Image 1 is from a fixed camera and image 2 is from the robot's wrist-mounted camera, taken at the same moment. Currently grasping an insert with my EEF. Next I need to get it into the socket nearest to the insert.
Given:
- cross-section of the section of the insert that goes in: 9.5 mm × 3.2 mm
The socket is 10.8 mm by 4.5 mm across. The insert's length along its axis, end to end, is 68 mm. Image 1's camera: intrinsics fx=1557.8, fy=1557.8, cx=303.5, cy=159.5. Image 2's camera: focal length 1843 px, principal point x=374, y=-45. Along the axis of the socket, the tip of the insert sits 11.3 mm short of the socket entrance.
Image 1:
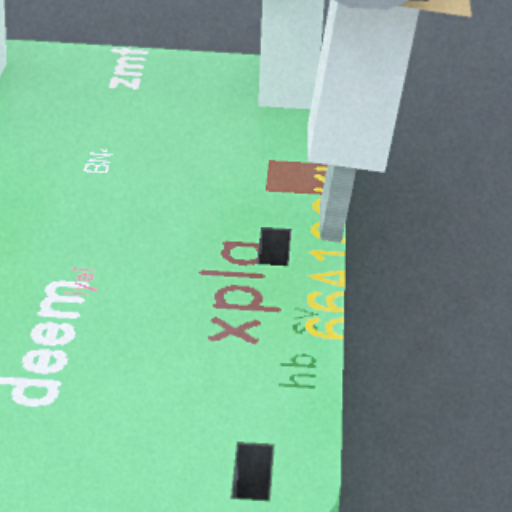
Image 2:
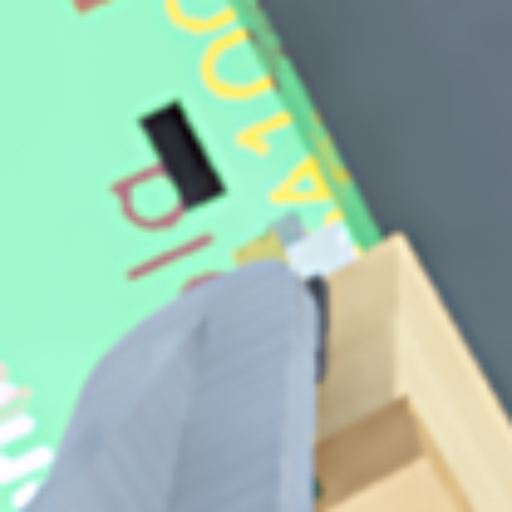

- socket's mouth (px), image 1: x=274, y=246
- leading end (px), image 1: x=330, y=225
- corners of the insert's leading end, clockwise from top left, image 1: x=319, y=208, x=339, y=211, x=340, y=242, x=320, y=240
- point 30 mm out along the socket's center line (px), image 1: x=283, y=78
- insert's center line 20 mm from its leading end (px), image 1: x=353, y=109
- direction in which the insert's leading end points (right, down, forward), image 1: [-0.16, 0.86, 0.48]
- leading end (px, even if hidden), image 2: x=303, y=256
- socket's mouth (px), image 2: x=183, y=156
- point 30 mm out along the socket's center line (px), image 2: x=147, y=270
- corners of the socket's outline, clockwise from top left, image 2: x=137, y=119, x=177, y=100, x=227, y=192, x=188, y=211
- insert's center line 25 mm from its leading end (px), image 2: x=321, y=356
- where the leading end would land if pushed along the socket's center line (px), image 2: x=308, y=214
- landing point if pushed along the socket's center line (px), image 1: x=325, y=287

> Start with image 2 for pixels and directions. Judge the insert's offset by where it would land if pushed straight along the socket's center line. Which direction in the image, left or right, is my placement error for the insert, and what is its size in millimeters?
Right, 13.5 mm

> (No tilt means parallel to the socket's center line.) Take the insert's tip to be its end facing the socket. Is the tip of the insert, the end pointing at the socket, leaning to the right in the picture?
No

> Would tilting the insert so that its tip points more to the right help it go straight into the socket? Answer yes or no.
yes

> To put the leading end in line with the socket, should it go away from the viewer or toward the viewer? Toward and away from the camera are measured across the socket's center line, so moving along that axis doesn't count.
toward

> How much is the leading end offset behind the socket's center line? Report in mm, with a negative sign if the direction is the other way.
+3.6

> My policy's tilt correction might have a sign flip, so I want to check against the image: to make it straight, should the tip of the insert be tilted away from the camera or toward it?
The tip should be tilted toward the camera.

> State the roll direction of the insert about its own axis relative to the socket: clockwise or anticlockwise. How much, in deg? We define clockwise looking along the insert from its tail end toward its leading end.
2° anticlockwise

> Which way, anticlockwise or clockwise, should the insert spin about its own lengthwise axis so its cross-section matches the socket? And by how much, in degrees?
2° clockwise
